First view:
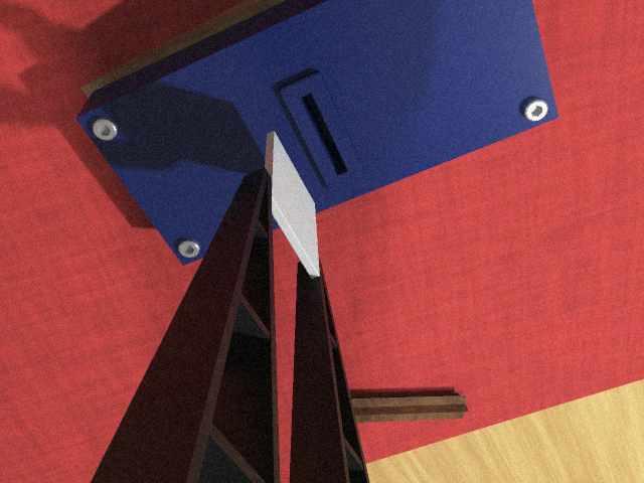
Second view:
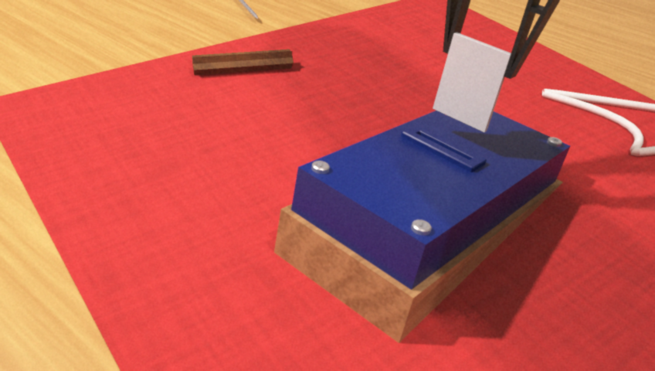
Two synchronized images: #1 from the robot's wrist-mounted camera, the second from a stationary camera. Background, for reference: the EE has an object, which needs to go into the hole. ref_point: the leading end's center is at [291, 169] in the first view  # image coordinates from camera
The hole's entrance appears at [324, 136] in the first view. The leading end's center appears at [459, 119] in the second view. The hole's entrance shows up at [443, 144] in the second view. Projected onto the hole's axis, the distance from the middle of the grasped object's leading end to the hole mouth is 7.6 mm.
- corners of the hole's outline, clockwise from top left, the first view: [299, 98], [310, 93], [347, 171], [337, 175]
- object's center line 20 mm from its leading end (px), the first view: [292, 210]
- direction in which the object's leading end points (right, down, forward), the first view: [-0.05, -0.58, 0.82]
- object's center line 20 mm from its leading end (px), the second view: [473, 73]
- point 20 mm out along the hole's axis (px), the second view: [457, 98]
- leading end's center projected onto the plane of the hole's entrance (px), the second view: [453, 136]
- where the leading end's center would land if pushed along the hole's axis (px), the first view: [291, 156]
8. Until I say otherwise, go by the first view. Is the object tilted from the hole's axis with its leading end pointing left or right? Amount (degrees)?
0°
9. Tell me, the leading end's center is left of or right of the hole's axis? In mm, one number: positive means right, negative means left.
-9.2
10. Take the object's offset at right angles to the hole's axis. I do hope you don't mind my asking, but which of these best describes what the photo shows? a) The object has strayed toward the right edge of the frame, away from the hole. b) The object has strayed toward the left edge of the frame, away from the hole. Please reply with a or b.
b
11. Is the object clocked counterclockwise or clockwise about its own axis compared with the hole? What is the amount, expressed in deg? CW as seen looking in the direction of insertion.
1° counterclockwise
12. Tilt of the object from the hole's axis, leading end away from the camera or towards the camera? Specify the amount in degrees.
0°
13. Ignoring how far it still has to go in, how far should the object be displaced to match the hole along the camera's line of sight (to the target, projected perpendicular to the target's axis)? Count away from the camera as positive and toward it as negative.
-5.4 mm
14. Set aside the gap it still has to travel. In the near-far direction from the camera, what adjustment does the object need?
Move it nearer the camera.
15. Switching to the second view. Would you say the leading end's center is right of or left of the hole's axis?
right
